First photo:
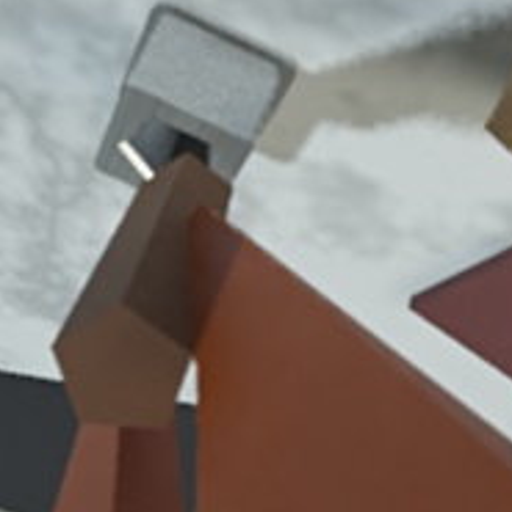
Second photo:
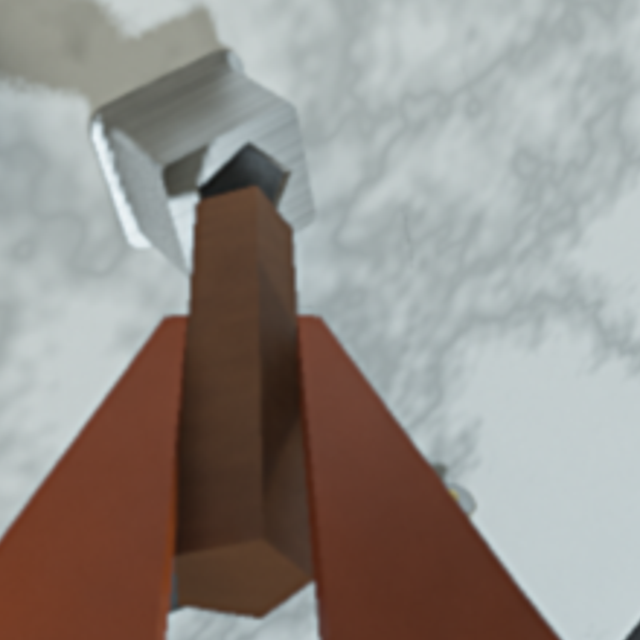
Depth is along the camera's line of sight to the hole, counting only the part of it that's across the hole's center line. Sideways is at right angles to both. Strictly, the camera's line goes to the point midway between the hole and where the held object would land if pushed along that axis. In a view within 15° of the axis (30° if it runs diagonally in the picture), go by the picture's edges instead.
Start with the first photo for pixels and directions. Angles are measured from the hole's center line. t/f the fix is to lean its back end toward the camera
false

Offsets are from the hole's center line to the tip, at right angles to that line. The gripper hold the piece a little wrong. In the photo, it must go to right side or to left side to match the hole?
Left side

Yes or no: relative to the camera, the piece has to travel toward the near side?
No

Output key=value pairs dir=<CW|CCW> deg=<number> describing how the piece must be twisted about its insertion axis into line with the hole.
dir=CCW deg=11
